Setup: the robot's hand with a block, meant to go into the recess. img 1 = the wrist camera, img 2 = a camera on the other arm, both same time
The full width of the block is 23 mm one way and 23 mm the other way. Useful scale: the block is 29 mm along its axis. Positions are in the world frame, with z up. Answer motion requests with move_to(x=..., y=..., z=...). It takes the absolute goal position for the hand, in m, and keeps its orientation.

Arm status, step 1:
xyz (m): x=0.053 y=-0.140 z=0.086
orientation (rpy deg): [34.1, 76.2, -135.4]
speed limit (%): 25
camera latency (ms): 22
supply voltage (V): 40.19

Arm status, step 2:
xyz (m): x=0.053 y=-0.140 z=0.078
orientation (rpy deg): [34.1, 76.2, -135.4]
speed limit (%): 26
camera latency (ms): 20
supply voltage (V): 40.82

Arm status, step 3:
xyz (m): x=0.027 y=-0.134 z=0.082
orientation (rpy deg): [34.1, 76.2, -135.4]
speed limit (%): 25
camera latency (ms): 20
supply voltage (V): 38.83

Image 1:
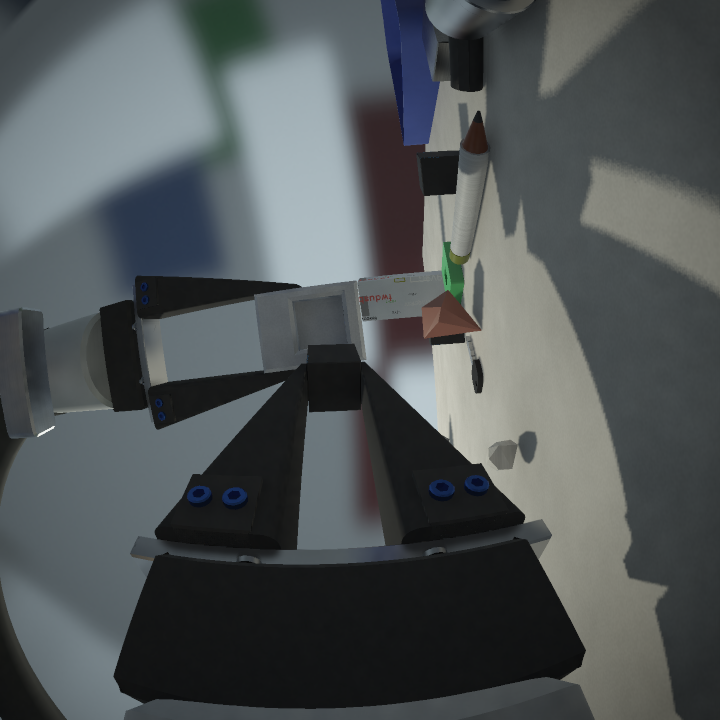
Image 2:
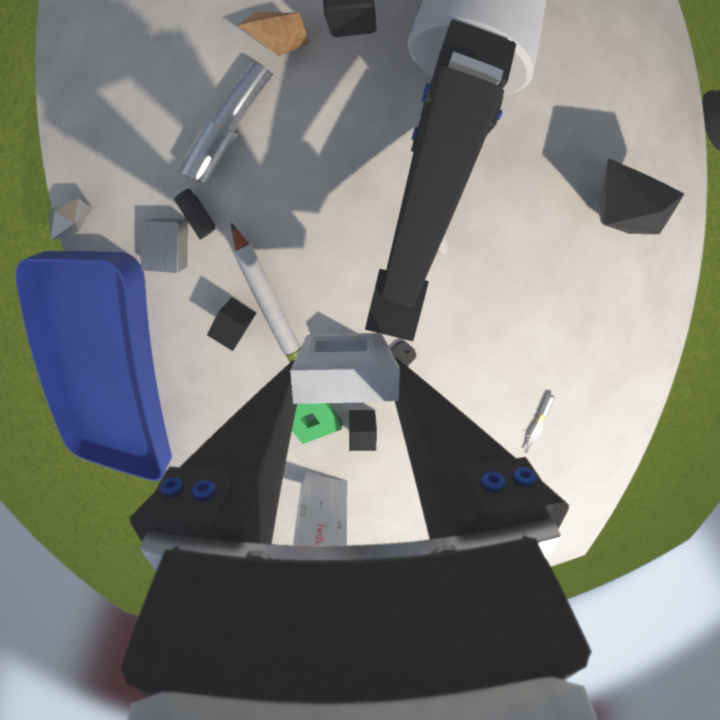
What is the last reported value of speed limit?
25%
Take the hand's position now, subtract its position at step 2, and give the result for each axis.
x=-0.026 y=0.006 z=0.004
